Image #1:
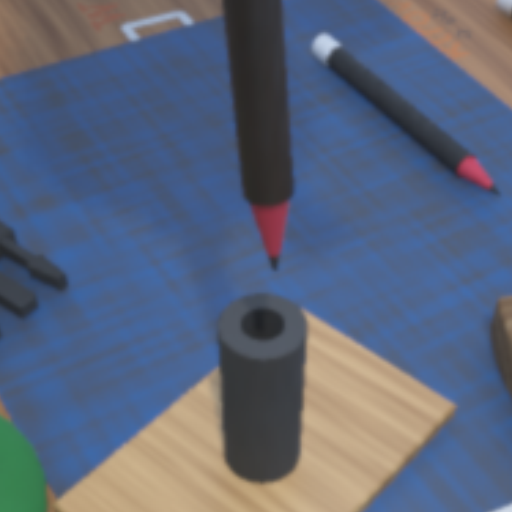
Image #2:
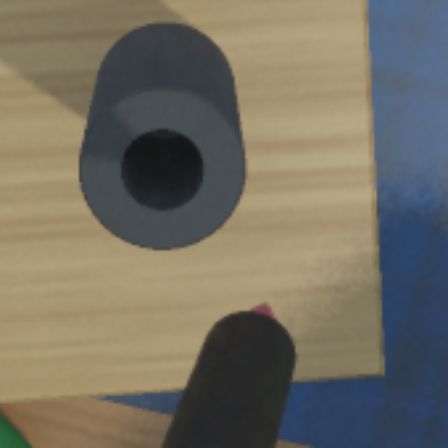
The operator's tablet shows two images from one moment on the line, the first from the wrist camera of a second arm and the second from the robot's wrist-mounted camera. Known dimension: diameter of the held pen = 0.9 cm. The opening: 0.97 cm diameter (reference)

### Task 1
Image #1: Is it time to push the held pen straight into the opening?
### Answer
Not yet. Tilt the held pen's rear end 5° right and 6° closer to the camera, pivoting on its leading end. Move the held pen 2.3 mm left and 13.1 mm farther from the camera. Then slide it straight in.
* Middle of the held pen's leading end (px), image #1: [275, 270]
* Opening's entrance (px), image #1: [262, 324]
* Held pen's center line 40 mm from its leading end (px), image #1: [257, 64]
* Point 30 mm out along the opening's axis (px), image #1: [263, 216]
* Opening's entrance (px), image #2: [162, 170]
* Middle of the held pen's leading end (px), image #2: [265, 306]
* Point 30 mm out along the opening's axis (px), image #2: [159, 238]
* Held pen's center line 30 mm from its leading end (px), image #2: [234, 401]
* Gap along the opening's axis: 28.6 mm
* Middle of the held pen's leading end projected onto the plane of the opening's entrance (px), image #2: [254, 233]
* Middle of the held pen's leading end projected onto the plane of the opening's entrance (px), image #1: [273, 370]

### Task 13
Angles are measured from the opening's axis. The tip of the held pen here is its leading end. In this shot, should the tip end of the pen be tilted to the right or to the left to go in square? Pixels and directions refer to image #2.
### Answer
It should be tilted to the left.

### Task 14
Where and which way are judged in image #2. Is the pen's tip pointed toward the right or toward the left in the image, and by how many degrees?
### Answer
Toward the right, 8°
